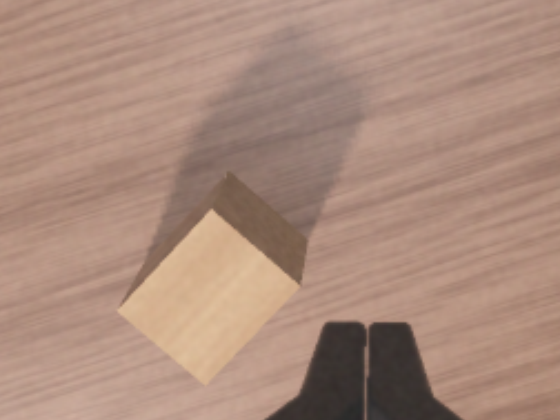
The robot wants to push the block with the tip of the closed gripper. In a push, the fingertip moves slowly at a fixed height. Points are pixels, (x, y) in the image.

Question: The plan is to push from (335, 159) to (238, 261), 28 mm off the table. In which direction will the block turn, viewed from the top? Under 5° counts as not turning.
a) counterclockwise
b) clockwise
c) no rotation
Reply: c
